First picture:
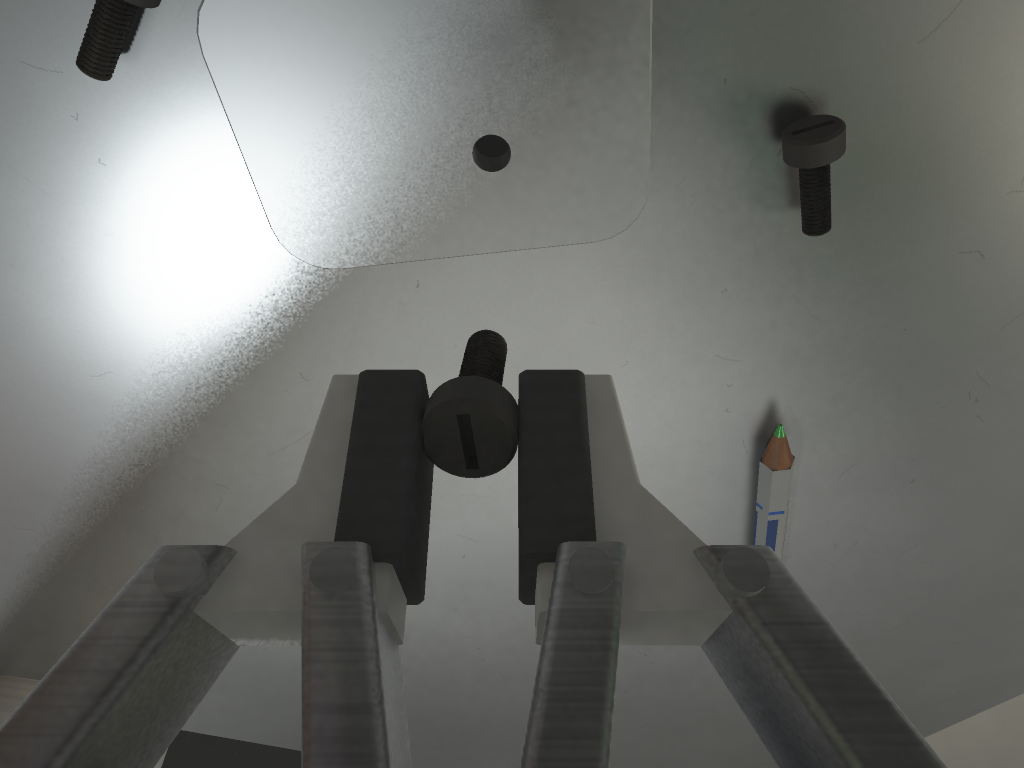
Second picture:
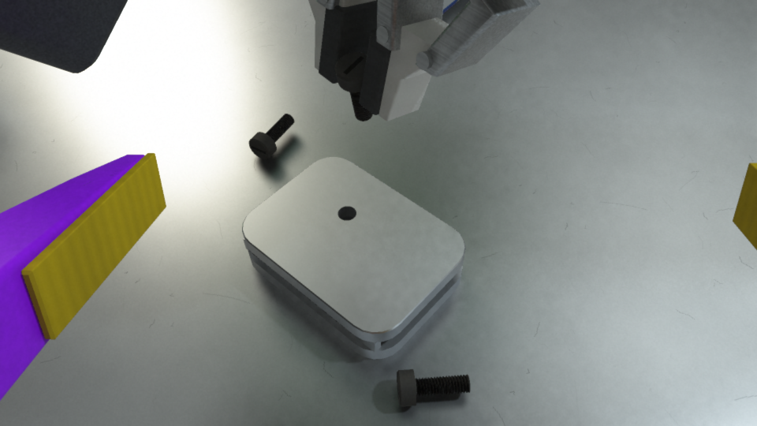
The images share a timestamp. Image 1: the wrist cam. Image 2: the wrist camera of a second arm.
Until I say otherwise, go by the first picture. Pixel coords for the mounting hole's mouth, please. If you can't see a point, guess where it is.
(491, 153)
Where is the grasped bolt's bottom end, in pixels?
(487, 347)
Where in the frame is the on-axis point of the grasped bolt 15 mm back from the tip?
(475, 404)
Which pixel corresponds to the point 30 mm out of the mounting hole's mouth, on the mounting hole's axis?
(487, 240)
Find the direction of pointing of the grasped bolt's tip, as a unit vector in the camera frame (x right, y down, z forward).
[0.06, -0.52, 0.85]
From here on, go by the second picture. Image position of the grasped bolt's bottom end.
(364, 114)
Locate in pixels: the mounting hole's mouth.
(347, 213)
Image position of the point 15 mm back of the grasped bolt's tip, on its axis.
(357, 83)
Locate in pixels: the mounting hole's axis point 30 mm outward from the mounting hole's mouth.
(342, 156)
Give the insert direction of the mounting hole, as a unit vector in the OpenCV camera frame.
[0.02, 0.63, 0.78]
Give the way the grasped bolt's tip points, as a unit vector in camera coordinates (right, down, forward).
[0.11, 0.48, 0.87]
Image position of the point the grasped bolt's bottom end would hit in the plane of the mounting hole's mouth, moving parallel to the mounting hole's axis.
(367, 199)
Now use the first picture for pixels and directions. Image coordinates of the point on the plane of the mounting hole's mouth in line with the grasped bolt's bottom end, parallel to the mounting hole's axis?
(493, 205)
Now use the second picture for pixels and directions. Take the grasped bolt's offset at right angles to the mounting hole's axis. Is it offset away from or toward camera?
Away
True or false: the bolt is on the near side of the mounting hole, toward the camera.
False
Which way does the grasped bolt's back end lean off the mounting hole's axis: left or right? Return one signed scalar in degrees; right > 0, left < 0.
-6
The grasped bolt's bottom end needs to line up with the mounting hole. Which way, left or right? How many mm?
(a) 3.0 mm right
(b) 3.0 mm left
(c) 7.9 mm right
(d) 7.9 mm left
d
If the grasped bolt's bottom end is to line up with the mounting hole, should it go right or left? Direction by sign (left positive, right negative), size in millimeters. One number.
7.9
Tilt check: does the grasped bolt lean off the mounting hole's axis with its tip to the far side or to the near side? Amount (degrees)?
far side, 10 degrees
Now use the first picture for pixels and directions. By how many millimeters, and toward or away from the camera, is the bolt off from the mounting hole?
10.1 mm away from the camera.
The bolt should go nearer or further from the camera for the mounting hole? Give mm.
Nearer, 10.1 mm.
